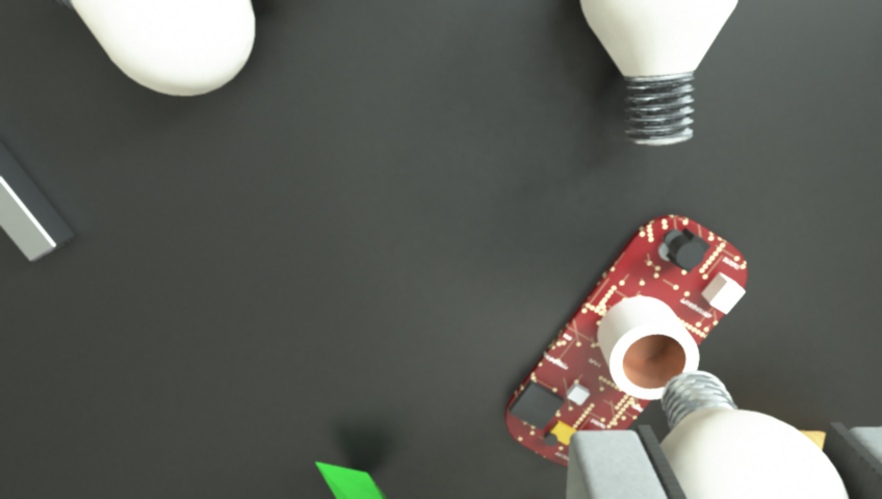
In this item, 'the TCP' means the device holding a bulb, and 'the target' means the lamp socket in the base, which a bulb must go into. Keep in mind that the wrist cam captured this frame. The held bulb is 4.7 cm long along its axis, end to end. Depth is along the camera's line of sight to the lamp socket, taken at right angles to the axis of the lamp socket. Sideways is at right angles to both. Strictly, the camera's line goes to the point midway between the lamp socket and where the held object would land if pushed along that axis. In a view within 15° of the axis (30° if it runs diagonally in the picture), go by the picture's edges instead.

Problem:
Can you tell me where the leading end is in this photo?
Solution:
[692, 396]

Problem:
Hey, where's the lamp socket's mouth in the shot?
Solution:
[654, 361]

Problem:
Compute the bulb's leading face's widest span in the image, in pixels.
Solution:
65 px

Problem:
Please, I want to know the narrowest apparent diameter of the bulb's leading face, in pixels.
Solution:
52 px

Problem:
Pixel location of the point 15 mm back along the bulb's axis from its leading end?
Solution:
[712, 440]

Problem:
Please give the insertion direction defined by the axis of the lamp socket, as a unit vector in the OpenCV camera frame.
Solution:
[0.04, -0.34, 0.94]

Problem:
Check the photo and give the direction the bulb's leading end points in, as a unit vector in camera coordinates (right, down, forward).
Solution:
[0.13, -0.34, 0.93]

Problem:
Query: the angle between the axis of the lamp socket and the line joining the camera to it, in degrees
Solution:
34°

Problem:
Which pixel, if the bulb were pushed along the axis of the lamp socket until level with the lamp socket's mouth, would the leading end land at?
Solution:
[671, 362]

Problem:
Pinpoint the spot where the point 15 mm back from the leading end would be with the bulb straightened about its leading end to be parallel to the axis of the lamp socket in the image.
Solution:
[719, 440]

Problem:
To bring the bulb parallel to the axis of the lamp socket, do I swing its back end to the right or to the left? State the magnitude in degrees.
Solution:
Right, 4°

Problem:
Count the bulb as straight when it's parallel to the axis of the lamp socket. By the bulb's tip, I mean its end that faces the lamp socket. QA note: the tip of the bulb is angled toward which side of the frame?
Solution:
Right

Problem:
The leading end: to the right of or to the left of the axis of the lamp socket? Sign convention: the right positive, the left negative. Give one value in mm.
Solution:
+3.4

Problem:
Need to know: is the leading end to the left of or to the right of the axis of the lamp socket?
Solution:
Right

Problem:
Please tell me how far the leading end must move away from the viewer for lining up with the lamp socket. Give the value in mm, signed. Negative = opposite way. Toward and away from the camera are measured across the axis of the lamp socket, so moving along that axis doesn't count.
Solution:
-2.4

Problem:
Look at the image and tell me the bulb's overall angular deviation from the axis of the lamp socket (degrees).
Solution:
5°
